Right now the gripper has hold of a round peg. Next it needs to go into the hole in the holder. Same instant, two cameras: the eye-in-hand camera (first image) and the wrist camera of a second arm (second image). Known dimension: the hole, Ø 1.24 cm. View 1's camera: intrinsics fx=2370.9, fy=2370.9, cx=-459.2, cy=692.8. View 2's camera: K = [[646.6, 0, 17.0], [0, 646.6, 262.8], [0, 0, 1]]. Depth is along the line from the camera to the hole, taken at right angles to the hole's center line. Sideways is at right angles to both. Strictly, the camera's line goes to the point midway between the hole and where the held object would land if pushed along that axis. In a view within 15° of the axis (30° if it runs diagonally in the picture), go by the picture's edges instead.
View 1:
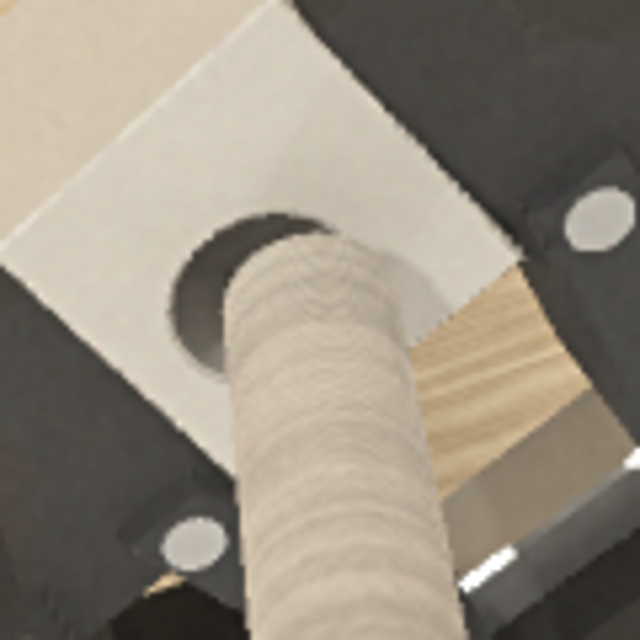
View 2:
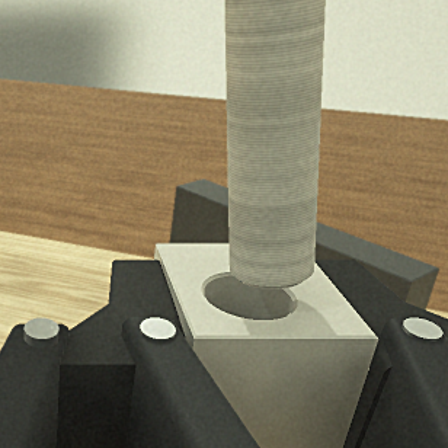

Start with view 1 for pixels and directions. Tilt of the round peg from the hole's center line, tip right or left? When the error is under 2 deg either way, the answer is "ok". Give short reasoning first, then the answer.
Tip at [308, 301]
30 mm back along its center line: [345, 559]
If it were straight, that would be at [437, 535]
The difference has a component of 92.7 px left
At about 18.58 px/mm, that's 92.7 / 18.58 = 5.0 mm
Its tail end leans asin(5.0 / 30) = 10° that way, so its tip points right
Answer: right
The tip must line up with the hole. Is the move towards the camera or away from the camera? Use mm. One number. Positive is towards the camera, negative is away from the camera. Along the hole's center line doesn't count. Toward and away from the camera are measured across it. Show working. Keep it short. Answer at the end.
View 1: tip at [308, 301], hole at [264, 300]
View 2: tip at [270, 274], hole at [248, 294]
Let g be the gap along the axis, d the offset away from view 1's camera, and s the offset to the right in view 1
s ≈ 2.5 mm
In view 1 it looks 1.4 mm out along the axis: 0.5 g + 0.87 d - 0.01 s = 1.4
In view 2 it looks 3.4 mm out along the axis: 0.87 g - 0.49 d + 0.07 s = 3.4
Solving: g = 3.5 mm, d = -0.4 mm
Answer: -0.4
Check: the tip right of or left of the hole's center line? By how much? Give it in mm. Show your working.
Tip at [308, 301], hole at [264, 300]
Gap along the axis ≈ 3.5 mm
Pushed straight in, it lands at [295, 278]
Its miss has a component of 38.0 px right
Scale that way ≈ 15.51 px/mm
Offset = 38.0 / 15.51 = 2.5 mm
Answer: right, 2.5 mm
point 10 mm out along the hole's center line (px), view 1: [299, 368]
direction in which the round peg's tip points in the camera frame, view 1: [0.18, -0.62, 0.76]
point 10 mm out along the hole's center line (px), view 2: [261, 232]
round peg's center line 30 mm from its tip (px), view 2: [273, 56]
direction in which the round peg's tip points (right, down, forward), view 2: [0.15, 0.90, 0.42]
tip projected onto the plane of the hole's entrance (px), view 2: [266, 295]
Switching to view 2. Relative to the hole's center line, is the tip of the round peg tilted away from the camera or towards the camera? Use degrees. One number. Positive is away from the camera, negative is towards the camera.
0
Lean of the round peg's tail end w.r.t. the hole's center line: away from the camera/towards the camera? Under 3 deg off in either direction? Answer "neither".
neither
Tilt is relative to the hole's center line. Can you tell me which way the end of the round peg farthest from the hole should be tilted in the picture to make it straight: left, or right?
Right
